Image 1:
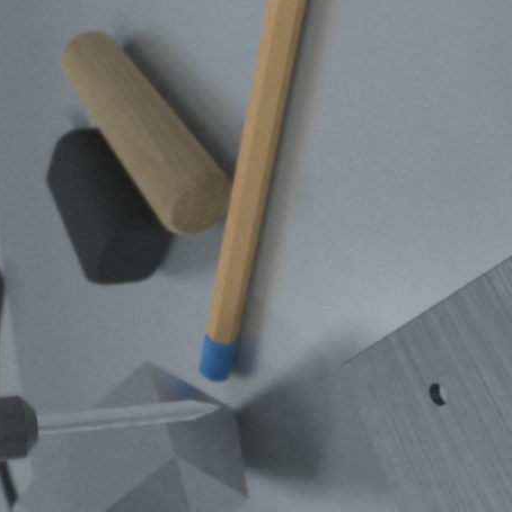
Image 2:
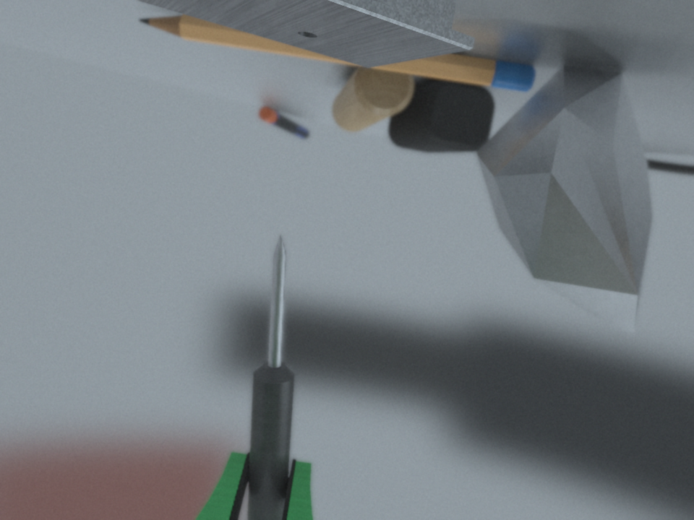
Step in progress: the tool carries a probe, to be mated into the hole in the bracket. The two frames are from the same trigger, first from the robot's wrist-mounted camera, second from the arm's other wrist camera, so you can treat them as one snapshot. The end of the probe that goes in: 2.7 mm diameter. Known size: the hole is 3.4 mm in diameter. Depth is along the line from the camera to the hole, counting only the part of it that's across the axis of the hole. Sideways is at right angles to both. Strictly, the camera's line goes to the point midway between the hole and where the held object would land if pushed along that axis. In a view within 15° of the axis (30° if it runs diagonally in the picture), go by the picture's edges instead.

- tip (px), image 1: (218, 407)
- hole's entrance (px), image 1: (437, 394)
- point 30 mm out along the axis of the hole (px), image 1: (267, 419)
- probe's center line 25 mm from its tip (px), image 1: (51, 423)
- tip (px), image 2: (281, 234)
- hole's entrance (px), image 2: (307, 34)
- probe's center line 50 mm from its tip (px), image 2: (269, 460)
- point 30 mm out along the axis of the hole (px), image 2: (283, 203)
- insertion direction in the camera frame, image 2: [0.16, -0.98, -0.14]
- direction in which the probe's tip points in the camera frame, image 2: [0.08, -0.96, -0.26]
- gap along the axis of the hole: 36.1 mm
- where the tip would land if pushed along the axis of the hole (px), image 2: (308, 39)
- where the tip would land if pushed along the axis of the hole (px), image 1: (421, 378)
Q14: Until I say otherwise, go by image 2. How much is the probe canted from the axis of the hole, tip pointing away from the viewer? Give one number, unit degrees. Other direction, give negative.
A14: -7
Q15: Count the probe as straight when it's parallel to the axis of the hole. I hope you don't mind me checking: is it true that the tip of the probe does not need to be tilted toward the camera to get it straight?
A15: Yes
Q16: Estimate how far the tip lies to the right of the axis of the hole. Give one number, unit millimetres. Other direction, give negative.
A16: 0.3
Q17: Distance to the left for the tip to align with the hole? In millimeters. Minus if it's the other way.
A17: 0.3
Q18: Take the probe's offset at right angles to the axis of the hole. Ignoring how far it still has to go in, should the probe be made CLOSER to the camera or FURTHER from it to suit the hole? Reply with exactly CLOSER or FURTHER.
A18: CLOSER
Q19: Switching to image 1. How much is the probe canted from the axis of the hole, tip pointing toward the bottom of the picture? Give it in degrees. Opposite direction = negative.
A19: 2
